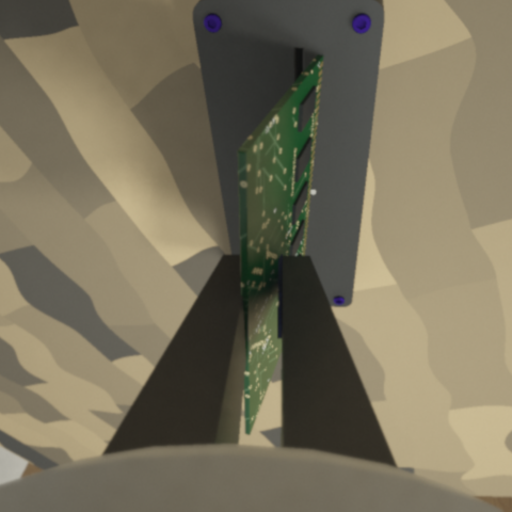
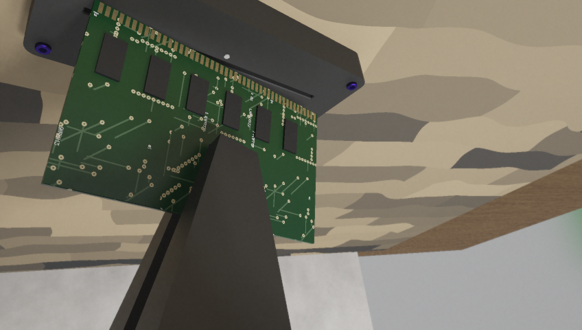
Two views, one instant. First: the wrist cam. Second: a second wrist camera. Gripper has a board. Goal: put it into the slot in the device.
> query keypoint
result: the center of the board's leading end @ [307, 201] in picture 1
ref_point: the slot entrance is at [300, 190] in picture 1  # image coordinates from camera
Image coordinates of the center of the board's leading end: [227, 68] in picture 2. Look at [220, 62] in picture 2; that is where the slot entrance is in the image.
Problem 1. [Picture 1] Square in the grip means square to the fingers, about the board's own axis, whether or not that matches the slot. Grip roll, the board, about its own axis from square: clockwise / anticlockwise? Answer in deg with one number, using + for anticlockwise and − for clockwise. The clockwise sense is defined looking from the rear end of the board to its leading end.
-1
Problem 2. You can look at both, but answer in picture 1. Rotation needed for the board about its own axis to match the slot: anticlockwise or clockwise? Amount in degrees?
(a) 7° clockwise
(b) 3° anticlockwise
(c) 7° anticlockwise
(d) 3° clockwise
b
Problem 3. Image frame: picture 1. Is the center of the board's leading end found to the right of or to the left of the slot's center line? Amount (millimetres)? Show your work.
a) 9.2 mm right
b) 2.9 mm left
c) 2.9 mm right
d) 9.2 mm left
Leading end at [307, 201], slot at [300, 190]
Gap along the axis ≈ 4.5 mm
Pushed straight in, it lands at [308, 193]
Its miss has a component of 8.7 px to the right
Scale that way ≈ 3.0 px/mm
Offset = 8.7 / 3.0 = 2.9 mm
Answer: c
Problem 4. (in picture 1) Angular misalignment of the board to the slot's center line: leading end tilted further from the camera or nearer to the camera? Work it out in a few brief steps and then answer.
If it were straight, the board would be seen about 40° from end-on
It's seen about 36° from end-on
Its rear end leans 40 - 36 = 4° nearer to the camera, so its leading end points further from the camera
Answer: further
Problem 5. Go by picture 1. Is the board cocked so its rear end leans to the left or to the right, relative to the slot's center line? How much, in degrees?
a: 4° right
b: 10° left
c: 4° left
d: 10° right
b
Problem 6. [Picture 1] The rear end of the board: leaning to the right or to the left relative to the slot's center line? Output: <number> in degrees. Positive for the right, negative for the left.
-10
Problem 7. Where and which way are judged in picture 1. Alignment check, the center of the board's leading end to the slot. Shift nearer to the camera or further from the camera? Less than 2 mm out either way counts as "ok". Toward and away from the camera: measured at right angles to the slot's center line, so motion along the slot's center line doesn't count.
ok
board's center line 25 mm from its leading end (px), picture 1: [285, 249]
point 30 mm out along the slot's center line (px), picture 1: [289, 255]
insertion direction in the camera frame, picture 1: [0.14, -0.67, 0.73]
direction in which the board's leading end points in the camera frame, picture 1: [0.31, -0.58, 0.76]
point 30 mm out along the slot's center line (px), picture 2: [226, 132]
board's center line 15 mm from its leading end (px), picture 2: [223, 104]
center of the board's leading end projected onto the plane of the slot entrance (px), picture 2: [226, 59]
